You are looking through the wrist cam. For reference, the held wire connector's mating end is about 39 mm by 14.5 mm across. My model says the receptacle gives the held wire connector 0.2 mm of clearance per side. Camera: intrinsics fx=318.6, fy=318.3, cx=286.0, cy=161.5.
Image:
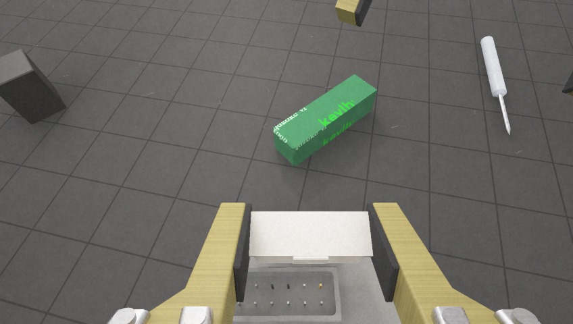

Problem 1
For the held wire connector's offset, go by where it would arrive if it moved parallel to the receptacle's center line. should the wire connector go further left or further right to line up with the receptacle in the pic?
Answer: further left
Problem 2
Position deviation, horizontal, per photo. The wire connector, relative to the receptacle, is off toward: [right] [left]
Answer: Right
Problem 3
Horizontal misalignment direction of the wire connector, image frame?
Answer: right
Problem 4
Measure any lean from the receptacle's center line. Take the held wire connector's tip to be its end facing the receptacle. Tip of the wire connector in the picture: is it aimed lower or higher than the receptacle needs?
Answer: higher
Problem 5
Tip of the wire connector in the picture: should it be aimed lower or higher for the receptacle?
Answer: lower
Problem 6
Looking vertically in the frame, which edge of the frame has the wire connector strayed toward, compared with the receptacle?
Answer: The top edge
